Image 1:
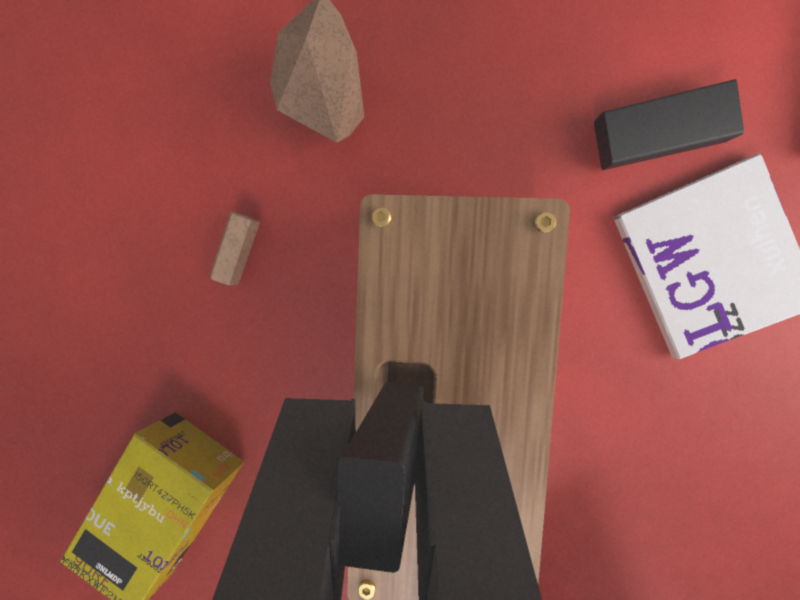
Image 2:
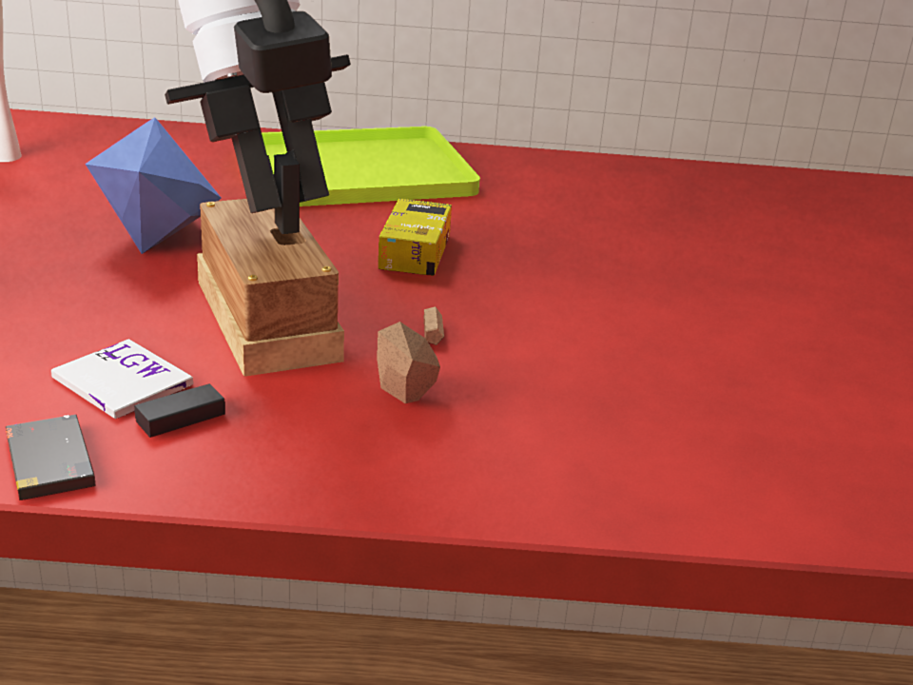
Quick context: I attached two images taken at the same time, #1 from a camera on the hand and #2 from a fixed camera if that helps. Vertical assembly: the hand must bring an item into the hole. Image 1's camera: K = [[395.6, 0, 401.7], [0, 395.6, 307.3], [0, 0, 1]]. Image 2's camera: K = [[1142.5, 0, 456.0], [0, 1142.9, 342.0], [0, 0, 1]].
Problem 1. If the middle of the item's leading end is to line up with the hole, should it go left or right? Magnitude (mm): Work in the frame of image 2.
0 mm

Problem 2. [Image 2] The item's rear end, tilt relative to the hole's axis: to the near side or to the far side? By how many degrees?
0.0°

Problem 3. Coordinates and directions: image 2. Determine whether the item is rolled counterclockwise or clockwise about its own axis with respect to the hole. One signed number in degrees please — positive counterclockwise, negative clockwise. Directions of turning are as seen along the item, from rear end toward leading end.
0.0

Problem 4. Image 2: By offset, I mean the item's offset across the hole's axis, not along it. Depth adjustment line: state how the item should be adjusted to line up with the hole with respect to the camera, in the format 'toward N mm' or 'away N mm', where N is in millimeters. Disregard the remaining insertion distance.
toward 1 mm

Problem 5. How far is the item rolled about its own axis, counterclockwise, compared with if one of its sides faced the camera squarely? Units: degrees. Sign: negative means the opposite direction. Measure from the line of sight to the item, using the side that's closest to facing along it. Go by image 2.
15.2
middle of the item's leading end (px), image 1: [401, 417]
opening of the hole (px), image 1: [403, 405]
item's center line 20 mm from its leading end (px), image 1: [389, 455]
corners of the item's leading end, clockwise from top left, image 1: [383, 381], [423, 384], [420, 452], [380, 449]
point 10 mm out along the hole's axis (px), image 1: [398, 420]
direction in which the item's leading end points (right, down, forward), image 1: [0.12, -0.09, 0.99]
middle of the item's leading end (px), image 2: [286, 227]
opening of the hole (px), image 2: [287, 235]
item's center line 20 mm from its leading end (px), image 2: [286, 193]
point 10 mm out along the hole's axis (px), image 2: [287, 218]
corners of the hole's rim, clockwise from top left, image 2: [269, 229], [295, 226], [306, 242], [280, 245]
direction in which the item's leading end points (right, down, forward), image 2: [-0.07, 0.87, 0.49]
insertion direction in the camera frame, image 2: [-0.07, 0.87, 0.49]
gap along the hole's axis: 4 mm
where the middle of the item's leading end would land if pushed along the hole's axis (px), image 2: [286, 234]
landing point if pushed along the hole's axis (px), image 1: [403, 411]

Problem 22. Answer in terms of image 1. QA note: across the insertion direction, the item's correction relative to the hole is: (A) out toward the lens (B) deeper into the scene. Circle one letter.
A

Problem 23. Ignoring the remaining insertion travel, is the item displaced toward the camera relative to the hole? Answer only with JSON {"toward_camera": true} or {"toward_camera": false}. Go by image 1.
{"toward_camera": false}
